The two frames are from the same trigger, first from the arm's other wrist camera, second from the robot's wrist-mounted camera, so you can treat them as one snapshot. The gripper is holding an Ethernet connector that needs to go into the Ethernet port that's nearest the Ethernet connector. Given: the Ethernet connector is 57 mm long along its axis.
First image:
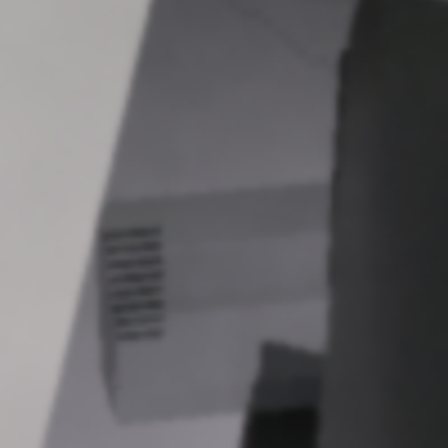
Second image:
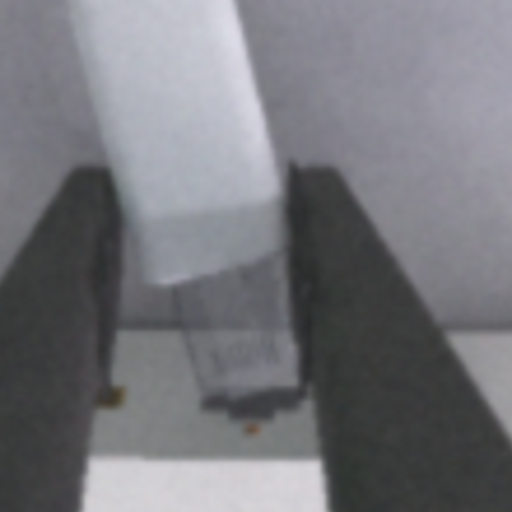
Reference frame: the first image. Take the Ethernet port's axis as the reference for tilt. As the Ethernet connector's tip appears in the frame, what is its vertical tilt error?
Tip tilted down
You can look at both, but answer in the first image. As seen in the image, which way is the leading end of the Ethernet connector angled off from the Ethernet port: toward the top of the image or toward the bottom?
bottom
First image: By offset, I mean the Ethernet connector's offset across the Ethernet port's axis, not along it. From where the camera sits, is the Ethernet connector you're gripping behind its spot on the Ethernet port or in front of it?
In front
